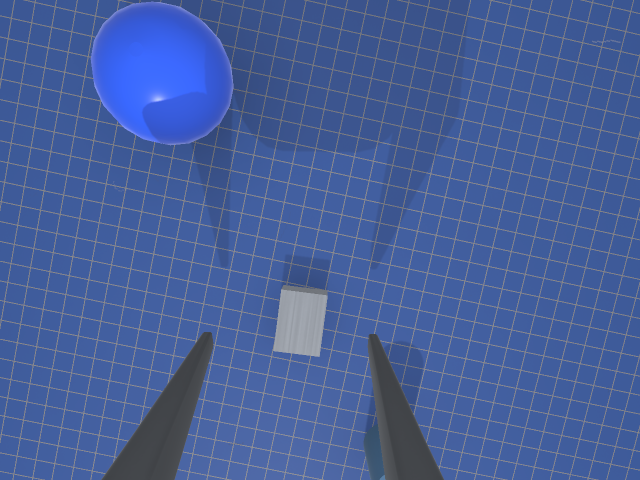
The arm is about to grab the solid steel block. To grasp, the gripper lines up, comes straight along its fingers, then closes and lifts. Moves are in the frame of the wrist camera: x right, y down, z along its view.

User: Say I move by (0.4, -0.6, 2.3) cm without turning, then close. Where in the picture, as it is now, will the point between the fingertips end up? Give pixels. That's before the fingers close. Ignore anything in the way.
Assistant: (302, 315)

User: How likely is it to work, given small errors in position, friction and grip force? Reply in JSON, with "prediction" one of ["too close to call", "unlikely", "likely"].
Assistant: {"prediction": "likely"}
